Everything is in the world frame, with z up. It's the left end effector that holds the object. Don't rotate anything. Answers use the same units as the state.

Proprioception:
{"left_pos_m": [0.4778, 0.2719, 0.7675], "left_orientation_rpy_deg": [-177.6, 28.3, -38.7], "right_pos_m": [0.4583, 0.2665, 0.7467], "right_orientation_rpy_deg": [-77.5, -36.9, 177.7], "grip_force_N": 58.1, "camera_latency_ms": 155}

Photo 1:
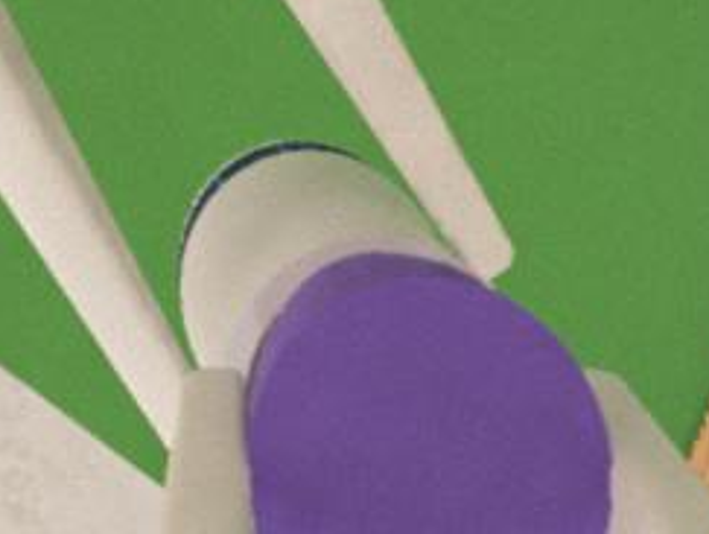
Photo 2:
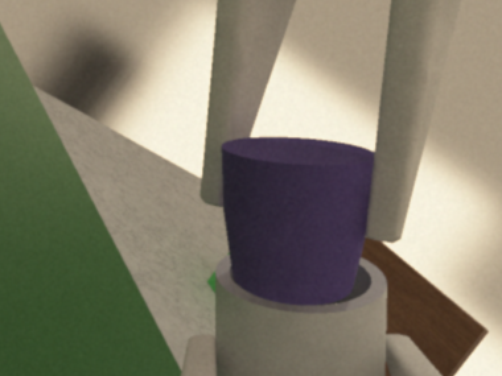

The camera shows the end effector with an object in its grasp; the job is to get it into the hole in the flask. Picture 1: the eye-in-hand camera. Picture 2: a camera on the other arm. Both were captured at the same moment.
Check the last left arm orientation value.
[-177.6, 28.3, -38.7]
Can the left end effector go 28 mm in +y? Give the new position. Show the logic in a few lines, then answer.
Now at [0.4778, 0.2719, 0.7675]
Move by [0.0000, 0.0280, 0.0000]
x: 0.4778 + 0.0000 = 0.4778
y: 0.2719 + 0.0280 = 0.2999
z: 0.7675 + 0.0000 = 0.7675
So: [0.4778, 0.2999, 0.7675]
